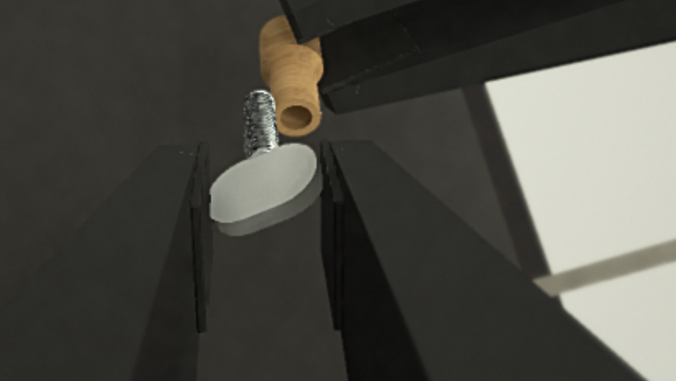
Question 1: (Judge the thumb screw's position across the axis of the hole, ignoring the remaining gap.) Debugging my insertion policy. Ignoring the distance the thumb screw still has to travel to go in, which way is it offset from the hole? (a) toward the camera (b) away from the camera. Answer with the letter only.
a
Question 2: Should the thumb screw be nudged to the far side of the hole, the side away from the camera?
Yes
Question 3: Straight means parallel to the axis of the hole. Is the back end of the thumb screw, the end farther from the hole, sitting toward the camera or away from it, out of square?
Toward the camera
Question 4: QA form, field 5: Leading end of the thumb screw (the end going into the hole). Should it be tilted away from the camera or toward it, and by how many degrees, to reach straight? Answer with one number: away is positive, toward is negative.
-4°
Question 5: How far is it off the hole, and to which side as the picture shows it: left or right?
6 mm to the left
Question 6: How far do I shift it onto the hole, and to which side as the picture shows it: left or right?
6 mm to the right
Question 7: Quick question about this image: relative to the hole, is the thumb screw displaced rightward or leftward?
It's displaced leftward.
